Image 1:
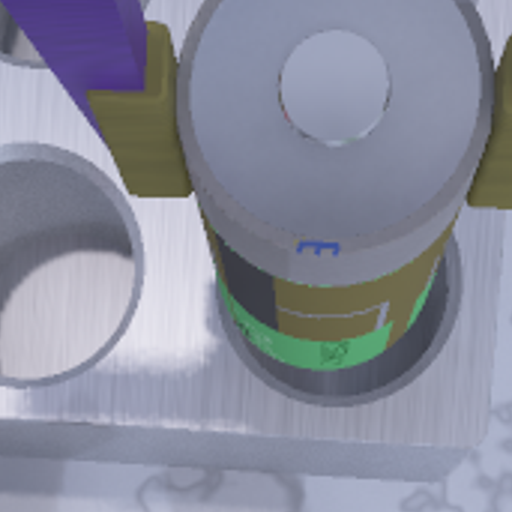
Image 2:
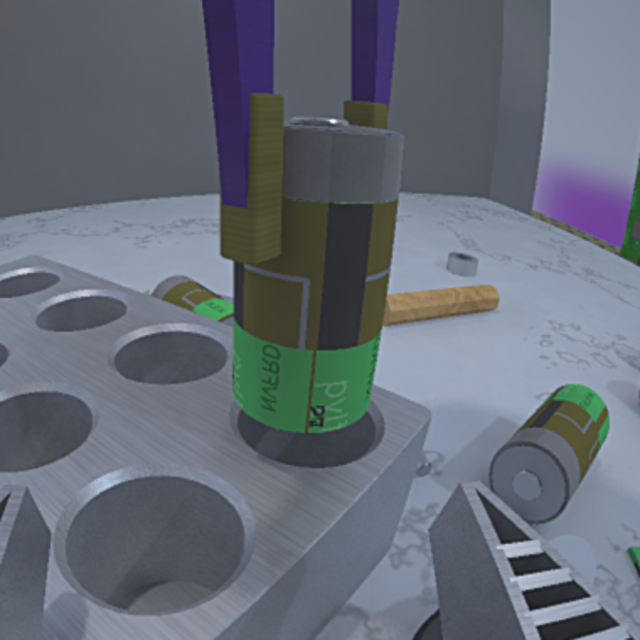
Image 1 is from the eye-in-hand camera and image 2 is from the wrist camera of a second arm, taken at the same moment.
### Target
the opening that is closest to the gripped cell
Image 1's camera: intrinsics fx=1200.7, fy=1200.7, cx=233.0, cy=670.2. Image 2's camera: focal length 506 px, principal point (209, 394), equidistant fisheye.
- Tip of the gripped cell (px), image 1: (324, 261)
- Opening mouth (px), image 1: (338, 283)
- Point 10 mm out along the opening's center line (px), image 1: (340, 265)
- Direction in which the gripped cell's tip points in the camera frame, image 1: [0.06, -0.05, 1.00]
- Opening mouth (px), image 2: (307, 415)
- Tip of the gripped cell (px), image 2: (301, 391)
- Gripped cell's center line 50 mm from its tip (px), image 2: (316, 179)
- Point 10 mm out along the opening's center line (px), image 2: (311, 381)
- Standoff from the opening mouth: 7.8 mm
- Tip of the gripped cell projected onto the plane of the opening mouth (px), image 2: (298, 418)
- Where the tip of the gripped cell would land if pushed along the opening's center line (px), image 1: (323, 275)
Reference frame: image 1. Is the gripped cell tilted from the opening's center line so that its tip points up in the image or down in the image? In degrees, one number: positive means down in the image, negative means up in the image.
0
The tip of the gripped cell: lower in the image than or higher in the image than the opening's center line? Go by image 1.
Higher
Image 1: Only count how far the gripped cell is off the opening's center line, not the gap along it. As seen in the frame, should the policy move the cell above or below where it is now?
Below
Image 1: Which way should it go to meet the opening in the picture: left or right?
Right
